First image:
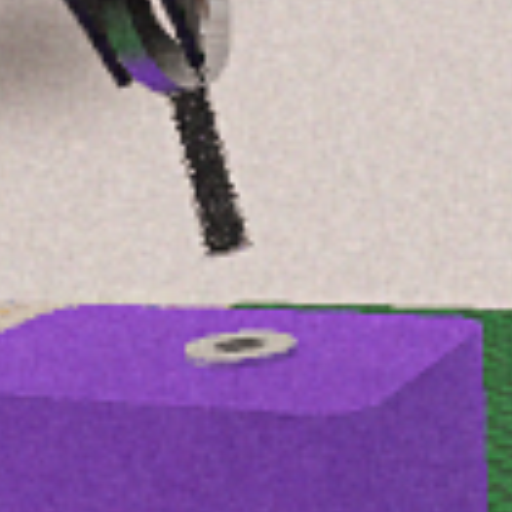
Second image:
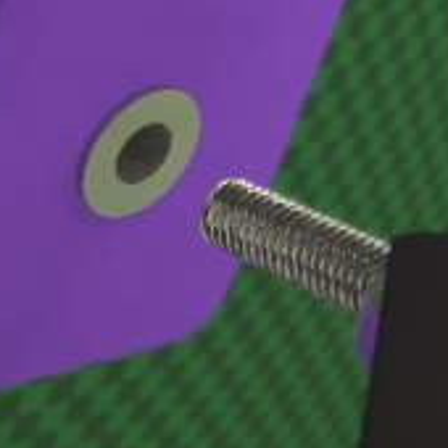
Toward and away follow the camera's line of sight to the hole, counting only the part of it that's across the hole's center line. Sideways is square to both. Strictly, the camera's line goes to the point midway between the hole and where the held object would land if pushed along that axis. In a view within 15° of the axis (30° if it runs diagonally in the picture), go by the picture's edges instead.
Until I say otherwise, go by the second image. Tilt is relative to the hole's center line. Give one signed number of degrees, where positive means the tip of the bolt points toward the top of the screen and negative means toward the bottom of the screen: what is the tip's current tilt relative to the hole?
-9

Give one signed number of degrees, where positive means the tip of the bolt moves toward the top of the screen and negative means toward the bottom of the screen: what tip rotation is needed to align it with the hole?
9
